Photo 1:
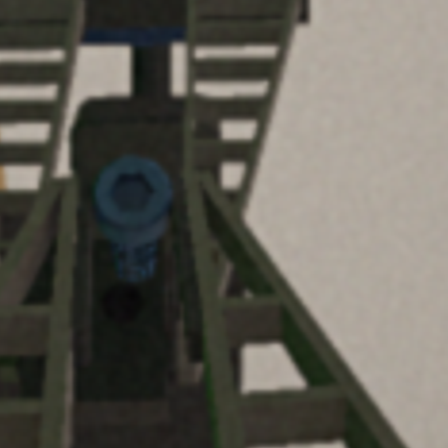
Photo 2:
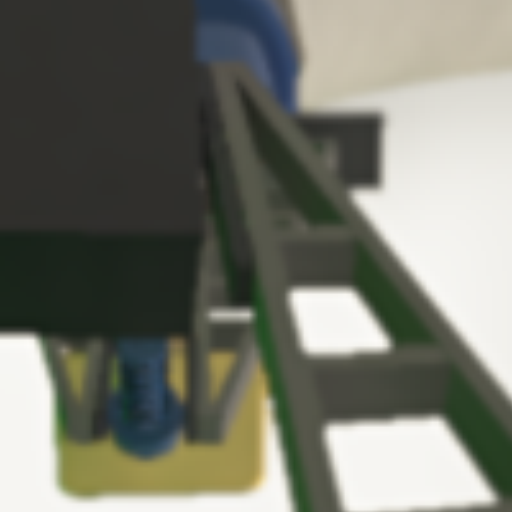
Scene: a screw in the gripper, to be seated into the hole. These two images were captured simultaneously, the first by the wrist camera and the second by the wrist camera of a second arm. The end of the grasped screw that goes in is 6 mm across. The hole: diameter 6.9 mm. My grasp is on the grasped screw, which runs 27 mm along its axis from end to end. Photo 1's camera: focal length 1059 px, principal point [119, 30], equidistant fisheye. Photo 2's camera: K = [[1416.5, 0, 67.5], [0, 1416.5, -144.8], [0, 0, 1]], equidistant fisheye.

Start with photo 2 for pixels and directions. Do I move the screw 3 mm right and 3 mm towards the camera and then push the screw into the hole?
No. That move goes the wrong way. Swing the screw's back end 2° left and 3° towards the camera, pivoting on its tip. Shift the screw 3 mm left and 3 mm towards the camera. Then guide it straight in.
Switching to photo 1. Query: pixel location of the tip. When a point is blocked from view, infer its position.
[134, 262]
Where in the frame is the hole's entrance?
[122, 302]
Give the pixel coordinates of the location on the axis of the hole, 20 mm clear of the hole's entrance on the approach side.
[112, 259]
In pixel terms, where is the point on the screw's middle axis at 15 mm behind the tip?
[133, 226]
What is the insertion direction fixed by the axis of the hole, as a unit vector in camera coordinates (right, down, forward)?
[0.07, 0.54, 0.84]
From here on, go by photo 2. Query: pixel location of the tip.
[142, 337]
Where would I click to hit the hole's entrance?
[112, 231]
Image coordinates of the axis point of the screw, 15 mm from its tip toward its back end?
[144, 390]
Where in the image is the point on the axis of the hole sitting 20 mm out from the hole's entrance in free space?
[110, 334]
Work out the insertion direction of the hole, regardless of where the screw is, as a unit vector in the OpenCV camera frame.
[-0.01, -0.74, -0.68]
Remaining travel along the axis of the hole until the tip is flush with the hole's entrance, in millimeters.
26 mm
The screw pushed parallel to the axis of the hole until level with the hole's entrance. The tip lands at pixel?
[150, 205]
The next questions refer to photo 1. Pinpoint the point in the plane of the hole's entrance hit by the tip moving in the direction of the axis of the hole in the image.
[144, 319]
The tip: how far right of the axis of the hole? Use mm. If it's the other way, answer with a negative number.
3
